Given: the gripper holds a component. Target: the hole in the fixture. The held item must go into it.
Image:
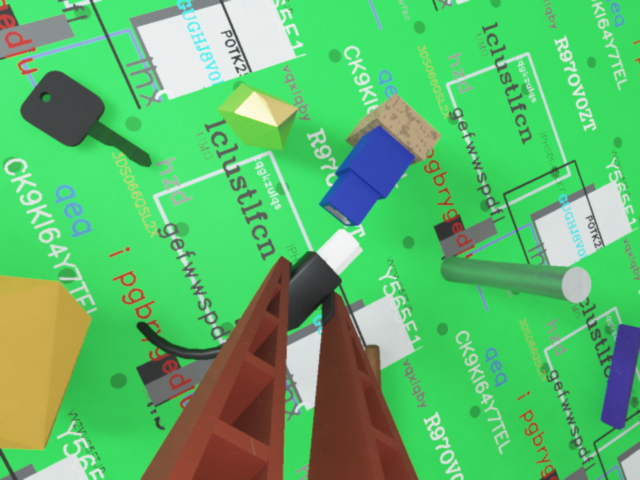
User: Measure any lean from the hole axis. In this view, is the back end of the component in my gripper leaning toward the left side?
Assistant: Yes

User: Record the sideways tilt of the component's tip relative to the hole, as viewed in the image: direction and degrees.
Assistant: Right, 9°
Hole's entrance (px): [337, 215]

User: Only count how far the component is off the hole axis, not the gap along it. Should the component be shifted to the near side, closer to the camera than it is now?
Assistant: No

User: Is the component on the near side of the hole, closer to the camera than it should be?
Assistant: Yes
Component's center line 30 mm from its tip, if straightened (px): [308, 299]

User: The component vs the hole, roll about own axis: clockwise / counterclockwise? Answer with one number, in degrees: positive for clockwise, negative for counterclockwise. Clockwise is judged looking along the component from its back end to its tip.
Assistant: 0

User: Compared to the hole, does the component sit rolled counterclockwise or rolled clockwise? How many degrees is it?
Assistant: 0°

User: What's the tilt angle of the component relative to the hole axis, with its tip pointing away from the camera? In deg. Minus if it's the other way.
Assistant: 3
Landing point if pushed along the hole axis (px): [359, 227]
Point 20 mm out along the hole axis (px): [310, 252]

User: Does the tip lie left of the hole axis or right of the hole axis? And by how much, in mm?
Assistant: Right, 10.4 mm

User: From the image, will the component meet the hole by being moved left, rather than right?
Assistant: Yes
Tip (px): [350, 239]
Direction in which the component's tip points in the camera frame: [0.69, -0.69, 0.20]
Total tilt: 9°
